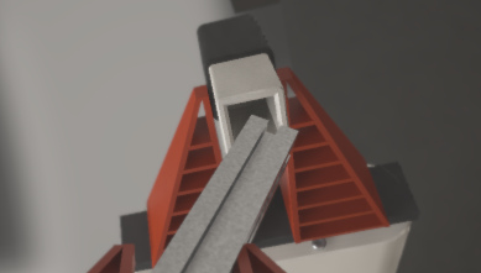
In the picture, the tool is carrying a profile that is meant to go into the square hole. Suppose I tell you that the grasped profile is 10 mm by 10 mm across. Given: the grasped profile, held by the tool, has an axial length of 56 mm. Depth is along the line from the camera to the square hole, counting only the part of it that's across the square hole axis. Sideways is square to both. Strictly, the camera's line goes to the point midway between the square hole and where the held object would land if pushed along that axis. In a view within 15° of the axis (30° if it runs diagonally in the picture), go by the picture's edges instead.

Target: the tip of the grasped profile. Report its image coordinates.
(269, 142)
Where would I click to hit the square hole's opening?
(254, 123)
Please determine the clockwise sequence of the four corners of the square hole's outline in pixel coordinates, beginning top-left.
(227, 107), (274, 97), (280, 138), (235, 147)
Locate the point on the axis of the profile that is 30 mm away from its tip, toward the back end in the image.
(218, 233)
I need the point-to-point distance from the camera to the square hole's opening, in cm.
12.6 cm
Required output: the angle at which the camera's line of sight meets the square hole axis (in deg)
28°
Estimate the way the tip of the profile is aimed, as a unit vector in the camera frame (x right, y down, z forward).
[0.42, -0.54, 0.73]
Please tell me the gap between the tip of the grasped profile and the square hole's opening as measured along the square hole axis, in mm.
7.8 mm
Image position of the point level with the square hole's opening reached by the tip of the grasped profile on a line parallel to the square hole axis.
(263, 125)
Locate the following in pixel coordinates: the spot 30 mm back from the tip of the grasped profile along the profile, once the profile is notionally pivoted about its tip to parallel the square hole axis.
(299, 229)
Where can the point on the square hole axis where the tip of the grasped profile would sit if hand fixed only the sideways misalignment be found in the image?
(259, 139)
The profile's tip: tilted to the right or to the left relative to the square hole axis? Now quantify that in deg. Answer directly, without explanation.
Right, 26°
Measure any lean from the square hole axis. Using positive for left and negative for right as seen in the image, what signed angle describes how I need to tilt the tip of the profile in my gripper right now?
26°
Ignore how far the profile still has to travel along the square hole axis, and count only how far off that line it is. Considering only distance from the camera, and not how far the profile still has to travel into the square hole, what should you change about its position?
Move it closer to the camera
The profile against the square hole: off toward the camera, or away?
away
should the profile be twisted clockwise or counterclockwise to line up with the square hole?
counterclockwise
